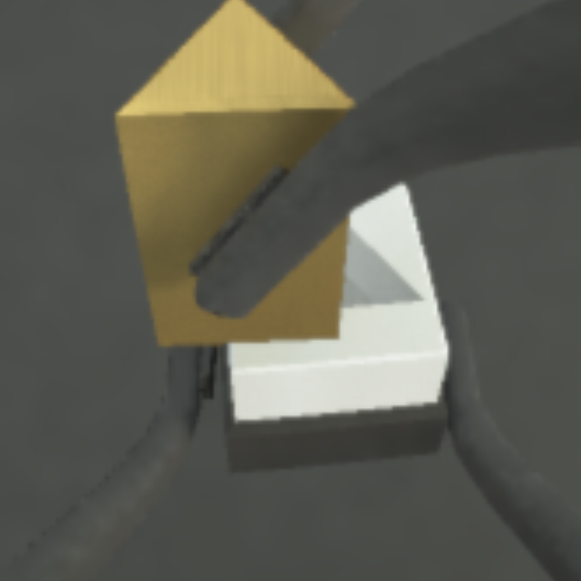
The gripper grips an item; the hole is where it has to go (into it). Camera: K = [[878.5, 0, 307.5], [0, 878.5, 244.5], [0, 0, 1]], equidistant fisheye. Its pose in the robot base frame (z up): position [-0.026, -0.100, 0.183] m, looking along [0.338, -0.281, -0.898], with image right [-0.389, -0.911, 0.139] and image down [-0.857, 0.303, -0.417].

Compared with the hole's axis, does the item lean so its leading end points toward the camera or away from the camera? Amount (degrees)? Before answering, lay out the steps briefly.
Leading end at (247, 305)
30 mm back along its center line: (237, 96)
If it were straight, that would be at (234, 91)
The difference has a component of 5.4 px toward the camera
At about 7.42 px/mm, that's 5.4 / 7.42 = 0.7 mm
Its back end leans asin(0.7 / 30) = 1° that way, so its leading end points away from the camera
Final answer: away, 1°
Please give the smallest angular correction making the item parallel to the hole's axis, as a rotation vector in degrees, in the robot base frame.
[0, 1, 0]
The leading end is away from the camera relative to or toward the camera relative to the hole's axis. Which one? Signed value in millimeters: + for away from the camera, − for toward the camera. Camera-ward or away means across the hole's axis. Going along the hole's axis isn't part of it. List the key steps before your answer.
Leading end at (247, 305), hole at (325, 266)
Gap along the axis ≈ 6.3 mm
Pushed straight in, it lands at (249, 337)
Its miss has a component of 71.3 px toward the camera
Scale that way ≈ 6.64 px/mm
Offset = 71.3 / 6.64 = 10.7 mm
Final answer: -10.7
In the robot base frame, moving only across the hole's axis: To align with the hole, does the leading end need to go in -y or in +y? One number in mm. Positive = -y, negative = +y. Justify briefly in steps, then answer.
Move right ≈ 9.1 mm, along [-0.38, -0.92, 0.12]
Move away from the camera ≈ 10.7 mm, along [0.87, -0.40, -0.28]
y: 9.1 × -0.92 + 10.7 × -0.4 = -12.7 mm
Final answer: +12.7
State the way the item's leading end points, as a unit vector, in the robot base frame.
[-0.28, 0.00, -0.96]
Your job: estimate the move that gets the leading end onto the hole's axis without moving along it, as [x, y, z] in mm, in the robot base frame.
[5.9, -12.6, -1.9]
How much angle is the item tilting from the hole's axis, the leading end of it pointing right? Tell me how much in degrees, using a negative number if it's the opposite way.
-1
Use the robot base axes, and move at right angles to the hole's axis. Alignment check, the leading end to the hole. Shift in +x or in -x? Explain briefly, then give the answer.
Move right ≈ 9.1 mm, along [-0.38, -0.92, 0.12]
Move away from the camera ≈ 10.7 mm, along [0.87, -0.40, -0.28]
x: 9.1 × -0.38 + 10.7 × 0.87 = 5.9 mm
Final answer: +x
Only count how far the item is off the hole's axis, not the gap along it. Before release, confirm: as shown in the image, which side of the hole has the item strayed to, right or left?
Left
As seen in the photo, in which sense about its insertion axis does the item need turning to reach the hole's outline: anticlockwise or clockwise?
anticlockwise
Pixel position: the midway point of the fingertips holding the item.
(212, 211)
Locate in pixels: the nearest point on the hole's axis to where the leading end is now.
(327, 232)
